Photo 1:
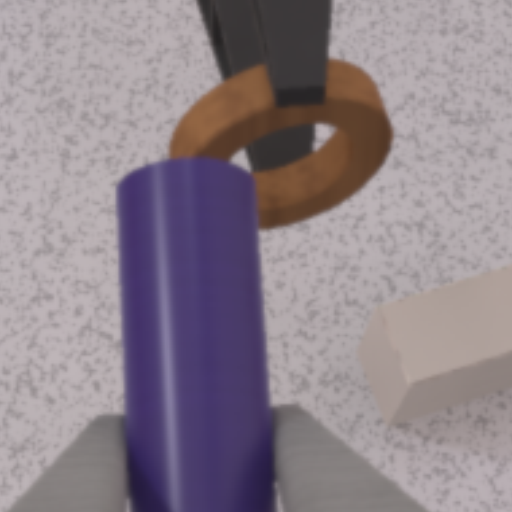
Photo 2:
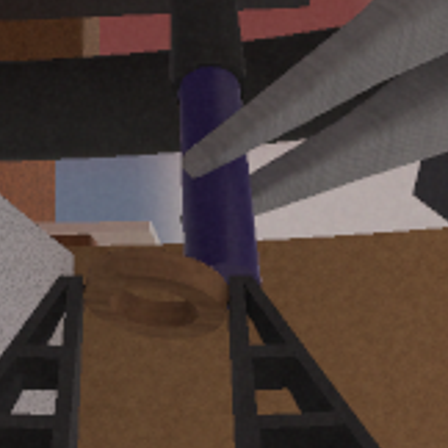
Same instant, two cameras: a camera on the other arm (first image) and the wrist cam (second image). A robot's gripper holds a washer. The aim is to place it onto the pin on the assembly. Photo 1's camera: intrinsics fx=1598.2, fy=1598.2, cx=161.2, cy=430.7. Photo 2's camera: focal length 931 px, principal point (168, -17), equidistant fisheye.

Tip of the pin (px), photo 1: (185, 189)
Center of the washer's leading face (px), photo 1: (287, 168)
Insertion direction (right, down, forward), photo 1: [0.05, 0.96, -0.29]
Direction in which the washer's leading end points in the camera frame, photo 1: [0.24, 0.87, -0.43]
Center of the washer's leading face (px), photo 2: (158, 282)
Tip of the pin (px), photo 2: (223, 287)
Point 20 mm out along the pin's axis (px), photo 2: (229, 389)
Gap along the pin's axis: 6.7 mm
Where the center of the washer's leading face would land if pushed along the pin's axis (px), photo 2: (158, 249)
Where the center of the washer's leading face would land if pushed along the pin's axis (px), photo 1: (292, 231)

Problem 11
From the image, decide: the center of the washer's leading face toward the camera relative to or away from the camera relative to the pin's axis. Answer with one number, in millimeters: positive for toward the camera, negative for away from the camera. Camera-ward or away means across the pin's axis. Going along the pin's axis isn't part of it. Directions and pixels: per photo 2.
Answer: 10.5

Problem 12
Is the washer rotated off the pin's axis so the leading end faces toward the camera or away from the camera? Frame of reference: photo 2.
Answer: Toward

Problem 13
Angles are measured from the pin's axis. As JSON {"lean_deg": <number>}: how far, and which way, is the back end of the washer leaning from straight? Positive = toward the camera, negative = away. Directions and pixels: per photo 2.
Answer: {"lean_deg": -11}

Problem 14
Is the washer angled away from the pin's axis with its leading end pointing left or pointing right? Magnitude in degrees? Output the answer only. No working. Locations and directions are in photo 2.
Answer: 9° right

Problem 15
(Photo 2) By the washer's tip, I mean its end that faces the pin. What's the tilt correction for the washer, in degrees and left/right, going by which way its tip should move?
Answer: 9° left

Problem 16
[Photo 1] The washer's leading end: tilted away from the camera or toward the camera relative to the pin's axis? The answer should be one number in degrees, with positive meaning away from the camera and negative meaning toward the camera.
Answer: -8

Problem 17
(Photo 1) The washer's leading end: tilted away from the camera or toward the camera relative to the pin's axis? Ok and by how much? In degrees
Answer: 8° toward
